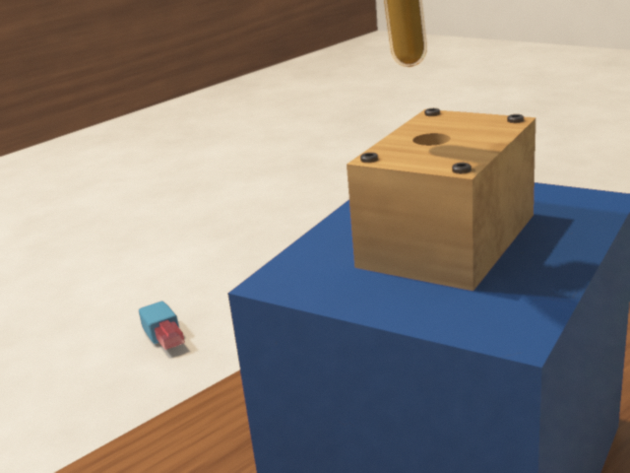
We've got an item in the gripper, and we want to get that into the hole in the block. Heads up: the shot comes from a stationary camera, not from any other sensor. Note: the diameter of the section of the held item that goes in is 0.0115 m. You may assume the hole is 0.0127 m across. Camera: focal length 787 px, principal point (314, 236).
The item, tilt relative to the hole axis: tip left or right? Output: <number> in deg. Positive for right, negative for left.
5

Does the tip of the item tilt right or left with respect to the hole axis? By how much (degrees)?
5 degrees right

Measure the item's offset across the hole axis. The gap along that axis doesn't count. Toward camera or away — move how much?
7.0 mm away from the camera.

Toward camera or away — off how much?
7.0 mm toward the camera.
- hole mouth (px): (431, 139)
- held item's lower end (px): (411, 66)
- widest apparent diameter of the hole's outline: 38 px
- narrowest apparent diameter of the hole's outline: 12 px
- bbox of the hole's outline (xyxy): [412, 133, 450, 145]
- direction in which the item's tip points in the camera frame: [0.17, 0.89, 0.42]
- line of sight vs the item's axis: 76 degrees
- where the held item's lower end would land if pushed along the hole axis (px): (414, 147)
